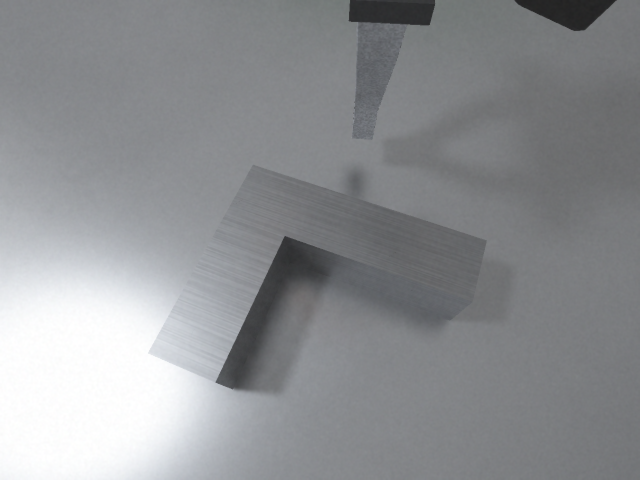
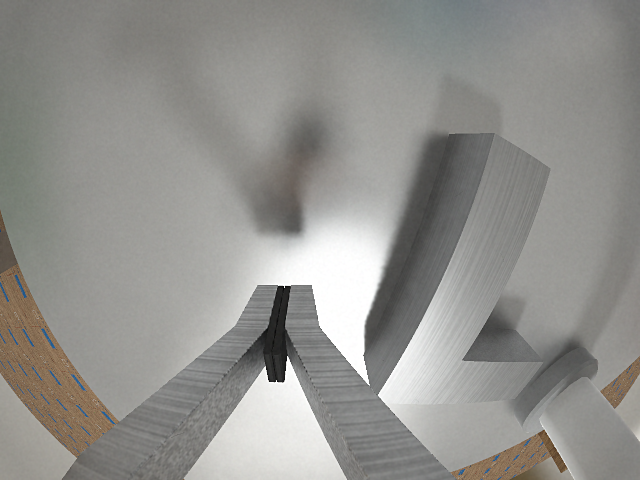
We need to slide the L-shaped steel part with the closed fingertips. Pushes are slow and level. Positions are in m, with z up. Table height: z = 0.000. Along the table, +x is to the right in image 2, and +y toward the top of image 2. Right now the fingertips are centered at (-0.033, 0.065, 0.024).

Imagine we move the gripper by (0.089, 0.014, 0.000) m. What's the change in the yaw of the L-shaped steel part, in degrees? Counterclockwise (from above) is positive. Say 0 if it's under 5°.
-38
